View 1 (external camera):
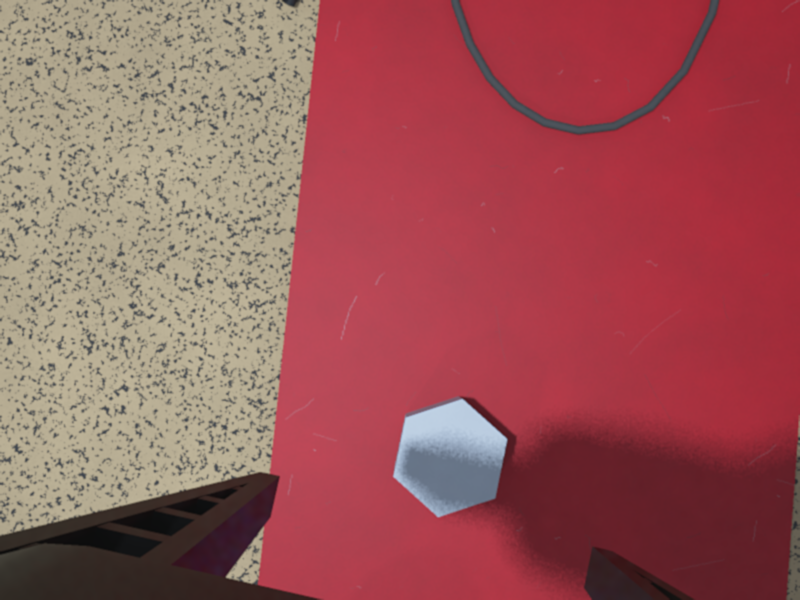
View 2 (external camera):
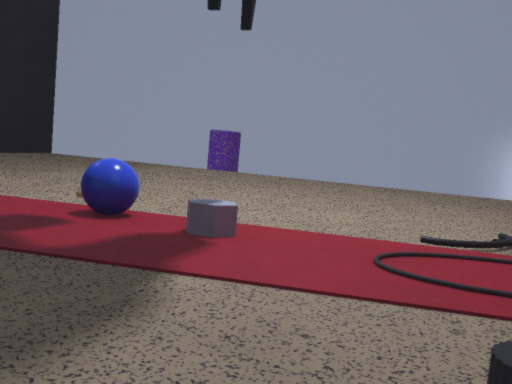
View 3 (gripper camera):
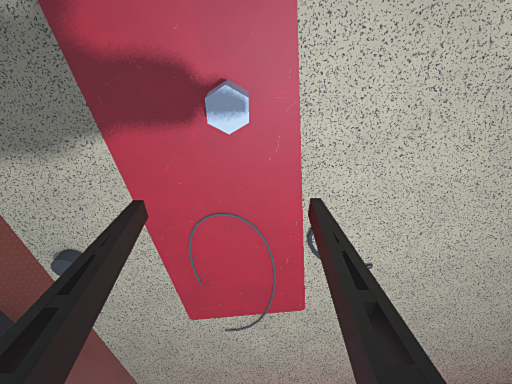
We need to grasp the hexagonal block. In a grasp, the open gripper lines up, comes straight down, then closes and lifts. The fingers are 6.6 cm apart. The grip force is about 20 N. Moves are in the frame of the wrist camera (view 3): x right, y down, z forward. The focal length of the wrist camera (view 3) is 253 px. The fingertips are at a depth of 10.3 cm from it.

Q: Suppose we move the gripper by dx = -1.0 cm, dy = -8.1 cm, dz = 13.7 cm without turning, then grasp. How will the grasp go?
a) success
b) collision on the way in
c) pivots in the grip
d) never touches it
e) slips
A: a

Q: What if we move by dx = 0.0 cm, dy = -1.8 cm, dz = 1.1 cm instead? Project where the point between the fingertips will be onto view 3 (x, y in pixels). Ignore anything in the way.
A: [230, 166]

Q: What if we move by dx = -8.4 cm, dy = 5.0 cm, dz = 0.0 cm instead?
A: [21, 331]
